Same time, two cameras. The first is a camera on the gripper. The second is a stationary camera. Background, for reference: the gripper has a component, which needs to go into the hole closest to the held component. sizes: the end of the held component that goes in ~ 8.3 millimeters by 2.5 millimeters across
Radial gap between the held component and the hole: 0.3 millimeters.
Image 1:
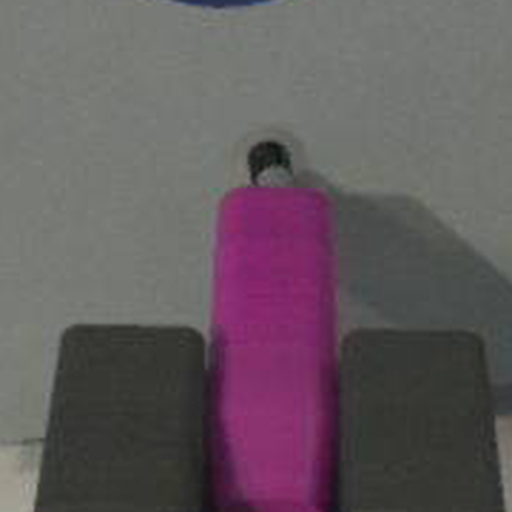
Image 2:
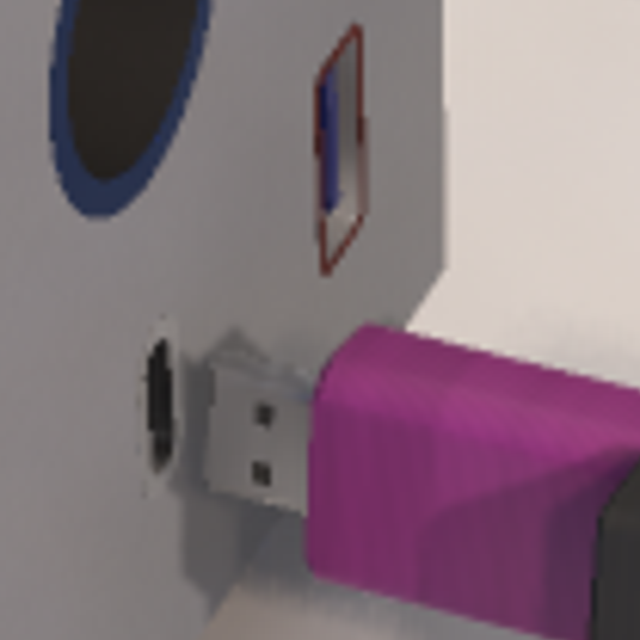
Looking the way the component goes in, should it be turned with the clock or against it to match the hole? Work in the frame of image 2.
Against it

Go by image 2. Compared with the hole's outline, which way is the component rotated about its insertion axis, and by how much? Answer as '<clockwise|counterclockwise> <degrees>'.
clockwise 9

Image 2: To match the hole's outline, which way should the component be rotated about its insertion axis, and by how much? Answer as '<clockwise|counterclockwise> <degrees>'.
counterclockwise 9
